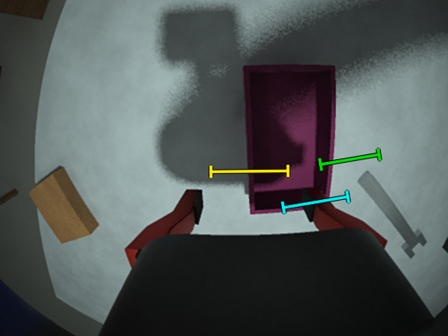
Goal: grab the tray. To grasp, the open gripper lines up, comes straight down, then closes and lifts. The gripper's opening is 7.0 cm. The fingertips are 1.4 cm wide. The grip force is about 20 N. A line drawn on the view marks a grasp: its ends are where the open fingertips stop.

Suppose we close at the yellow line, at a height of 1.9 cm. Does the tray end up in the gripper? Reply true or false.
true
